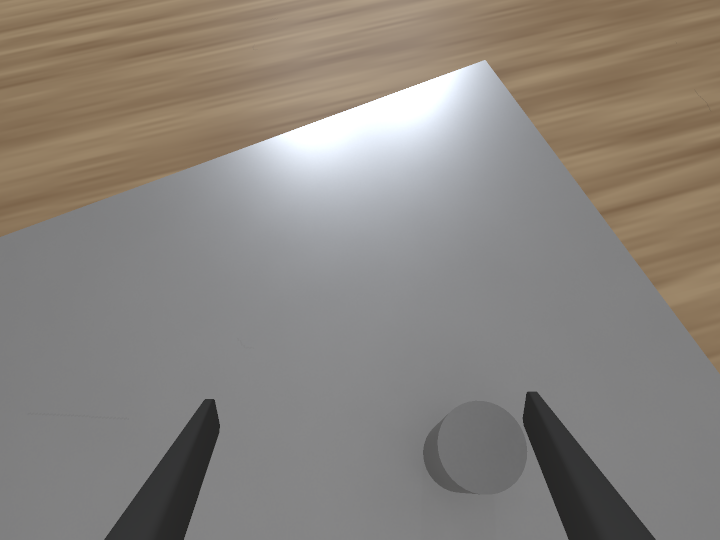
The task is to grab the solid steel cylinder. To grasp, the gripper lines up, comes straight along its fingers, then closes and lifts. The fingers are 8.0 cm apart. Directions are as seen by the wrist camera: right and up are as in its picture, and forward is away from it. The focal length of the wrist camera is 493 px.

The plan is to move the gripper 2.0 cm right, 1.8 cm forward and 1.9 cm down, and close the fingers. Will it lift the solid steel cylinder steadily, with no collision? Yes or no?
Yes

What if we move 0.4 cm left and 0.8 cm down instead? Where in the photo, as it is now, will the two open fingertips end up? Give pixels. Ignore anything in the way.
(200, 444) and (507, 437)

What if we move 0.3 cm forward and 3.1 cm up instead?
(221, 292) and (520, 284)

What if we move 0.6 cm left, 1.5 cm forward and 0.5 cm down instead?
(210, 414) and (485, 408)

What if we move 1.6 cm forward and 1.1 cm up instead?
(233, 358) and (506, 351)

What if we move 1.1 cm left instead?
(174, 412) and (480, 405)

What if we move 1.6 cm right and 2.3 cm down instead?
(280, 500) and (587, 494)
